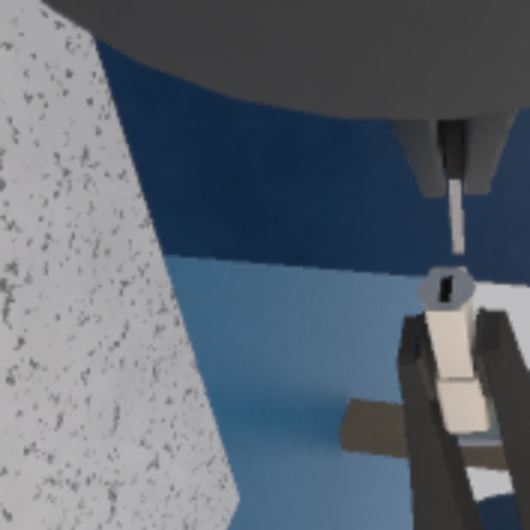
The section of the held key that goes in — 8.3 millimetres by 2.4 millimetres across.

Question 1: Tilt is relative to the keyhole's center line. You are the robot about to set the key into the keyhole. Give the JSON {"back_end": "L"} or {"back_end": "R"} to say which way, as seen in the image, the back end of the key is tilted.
{"back_end": "R"}

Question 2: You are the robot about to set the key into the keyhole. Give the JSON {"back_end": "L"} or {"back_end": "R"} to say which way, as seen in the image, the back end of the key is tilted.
{"back_end": "R"}

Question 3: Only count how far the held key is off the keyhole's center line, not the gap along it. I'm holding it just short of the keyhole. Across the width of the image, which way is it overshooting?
To the right.
